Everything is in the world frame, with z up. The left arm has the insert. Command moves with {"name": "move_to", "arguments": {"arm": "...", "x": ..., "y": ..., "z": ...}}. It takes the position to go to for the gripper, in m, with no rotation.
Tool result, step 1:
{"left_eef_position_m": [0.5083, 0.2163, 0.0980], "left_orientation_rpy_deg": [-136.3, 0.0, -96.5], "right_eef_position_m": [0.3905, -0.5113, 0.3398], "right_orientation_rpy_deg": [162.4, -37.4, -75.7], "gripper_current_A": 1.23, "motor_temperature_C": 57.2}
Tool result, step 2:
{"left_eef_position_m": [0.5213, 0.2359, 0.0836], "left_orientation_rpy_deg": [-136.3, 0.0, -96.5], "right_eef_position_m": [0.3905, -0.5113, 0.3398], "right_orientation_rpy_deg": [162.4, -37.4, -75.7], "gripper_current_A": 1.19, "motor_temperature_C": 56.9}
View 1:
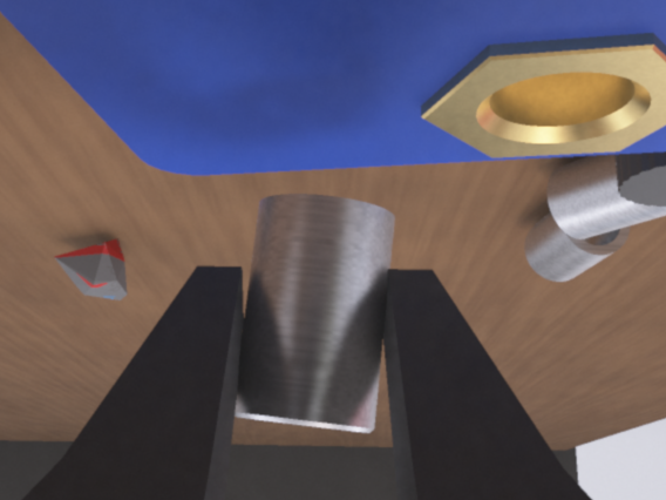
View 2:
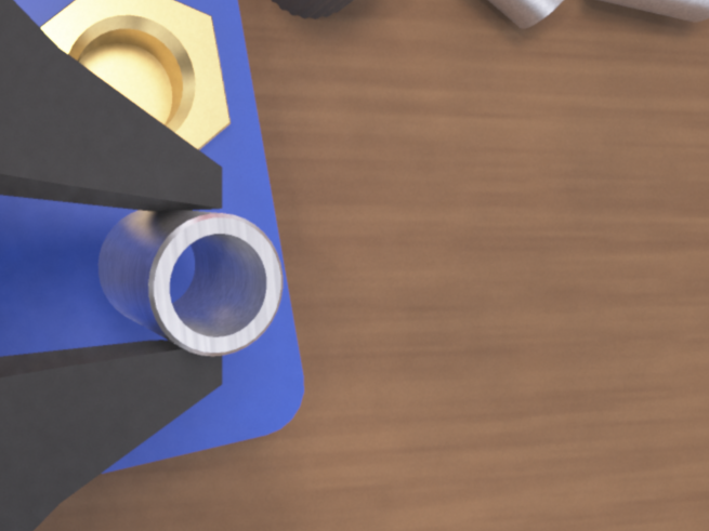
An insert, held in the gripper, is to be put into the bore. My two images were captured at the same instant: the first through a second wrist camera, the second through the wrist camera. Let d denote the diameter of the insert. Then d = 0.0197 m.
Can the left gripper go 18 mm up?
{"name": "move_to", "arguments": {"arm": "left", "x": 0.5213, "y": 0.2359, "z": 0.1016}}
